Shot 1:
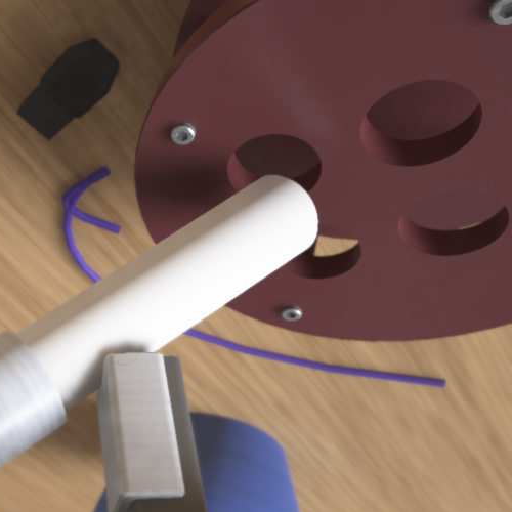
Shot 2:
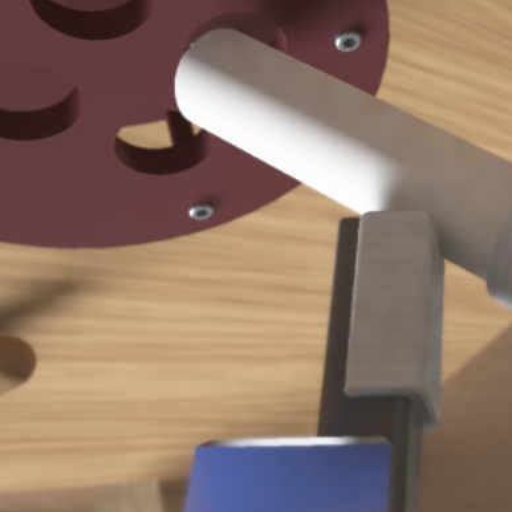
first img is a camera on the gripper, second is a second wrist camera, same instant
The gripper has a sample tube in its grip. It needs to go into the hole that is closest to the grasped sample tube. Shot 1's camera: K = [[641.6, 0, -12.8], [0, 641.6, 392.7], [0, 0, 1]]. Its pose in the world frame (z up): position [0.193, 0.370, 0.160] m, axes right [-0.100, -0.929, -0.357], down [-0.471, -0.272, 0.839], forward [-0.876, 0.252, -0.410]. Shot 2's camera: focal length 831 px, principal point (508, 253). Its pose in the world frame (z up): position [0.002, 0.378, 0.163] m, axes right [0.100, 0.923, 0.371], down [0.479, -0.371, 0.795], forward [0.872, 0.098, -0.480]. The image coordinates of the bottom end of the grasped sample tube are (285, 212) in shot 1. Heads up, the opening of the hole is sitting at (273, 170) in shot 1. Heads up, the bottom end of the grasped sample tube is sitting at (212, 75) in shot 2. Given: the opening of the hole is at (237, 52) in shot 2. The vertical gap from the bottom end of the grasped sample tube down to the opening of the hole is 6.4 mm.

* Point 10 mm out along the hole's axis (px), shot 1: (263, 208)
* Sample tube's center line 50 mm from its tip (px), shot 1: (72, 351)
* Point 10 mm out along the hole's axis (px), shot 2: (250, 95)
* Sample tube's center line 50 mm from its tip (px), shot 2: (473, 208)
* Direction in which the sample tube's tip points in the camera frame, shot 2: [-0.83, -0.44, 0.34]
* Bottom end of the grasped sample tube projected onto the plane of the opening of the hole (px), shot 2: (204, 47)
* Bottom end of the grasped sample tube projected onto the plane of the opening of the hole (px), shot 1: (290, 187)

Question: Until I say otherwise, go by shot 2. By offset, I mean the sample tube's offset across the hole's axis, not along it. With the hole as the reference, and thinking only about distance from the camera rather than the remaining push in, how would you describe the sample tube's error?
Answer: Closer to the camera than the target

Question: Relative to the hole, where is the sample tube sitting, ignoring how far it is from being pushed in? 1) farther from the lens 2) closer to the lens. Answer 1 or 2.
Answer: 2

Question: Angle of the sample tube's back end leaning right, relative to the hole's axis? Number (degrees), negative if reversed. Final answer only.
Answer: 34

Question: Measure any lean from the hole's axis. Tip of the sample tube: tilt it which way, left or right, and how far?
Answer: 34° to the right

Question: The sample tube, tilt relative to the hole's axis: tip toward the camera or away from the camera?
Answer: Away

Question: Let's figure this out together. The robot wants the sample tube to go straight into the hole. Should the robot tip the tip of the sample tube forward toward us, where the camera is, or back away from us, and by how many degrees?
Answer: Forward toward us, 8 degrees.

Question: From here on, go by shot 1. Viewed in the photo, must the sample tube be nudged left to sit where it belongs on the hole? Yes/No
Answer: Yes
